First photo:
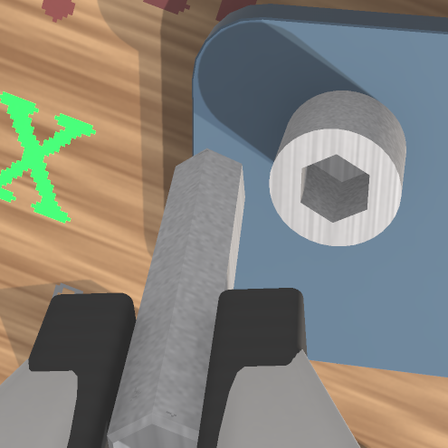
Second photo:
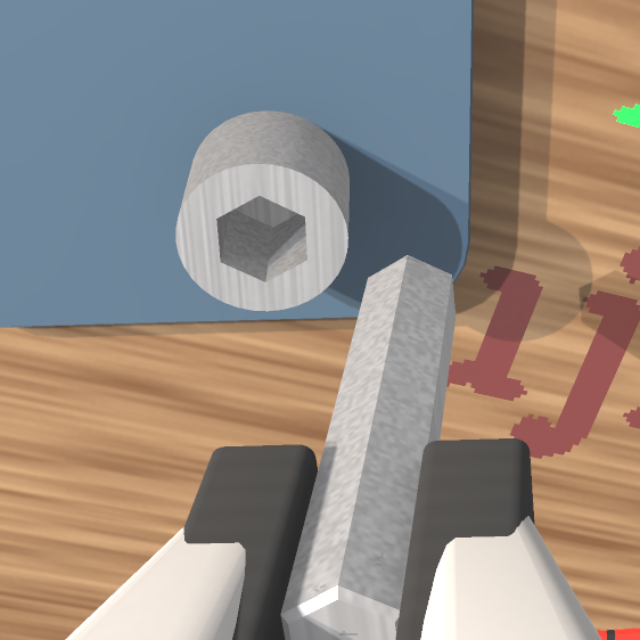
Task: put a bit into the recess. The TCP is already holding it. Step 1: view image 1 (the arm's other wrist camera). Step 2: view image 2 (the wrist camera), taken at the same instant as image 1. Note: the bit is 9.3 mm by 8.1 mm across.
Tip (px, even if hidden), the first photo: (211, 179)
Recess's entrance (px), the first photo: (334, 189)
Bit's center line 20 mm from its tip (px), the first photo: (192, 276)
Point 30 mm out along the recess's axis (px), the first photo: (300, 330)
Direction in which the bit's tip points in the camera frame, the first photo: [0.04, -0.44, 0.90]
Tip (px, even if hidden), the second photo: (412, 294)
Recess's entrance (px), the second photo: (262, 239)
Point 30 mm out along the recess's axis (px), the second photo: (235, 431)
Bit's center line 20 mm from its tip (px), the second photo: (389, 416)
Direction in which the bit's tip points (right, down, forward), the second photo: [0.04, -0.44, 0.90]
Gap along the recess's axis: 6 mm
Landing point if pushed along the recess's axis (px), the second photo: (411, 261)
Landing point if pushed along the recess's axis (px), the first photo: (221, 157)

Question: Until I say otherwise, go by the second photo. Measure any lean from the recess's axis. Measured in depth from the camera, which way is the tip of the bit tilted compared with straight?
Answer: Away from the camera

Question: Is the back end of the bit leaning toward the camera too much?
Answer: Yes

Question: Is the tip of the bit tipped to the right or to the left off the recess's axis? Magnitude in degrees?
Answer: 7 deg right

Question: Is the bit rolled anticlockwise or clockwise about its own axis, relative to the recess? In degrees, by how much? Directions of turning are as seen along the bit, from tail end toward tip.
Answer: 5 deg anticlockwise

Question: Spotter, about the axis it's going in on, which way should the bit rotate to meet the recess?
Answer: Clockwise

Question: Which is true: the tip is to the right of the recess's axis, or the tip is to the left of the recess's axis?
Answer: Right

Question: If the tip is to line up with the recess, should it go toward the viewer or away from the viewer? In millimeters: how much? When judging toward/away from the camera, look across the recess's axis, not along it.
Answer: 2 mm toward

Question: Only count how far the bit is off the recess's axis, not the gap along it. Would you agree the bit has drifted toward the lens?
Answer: No
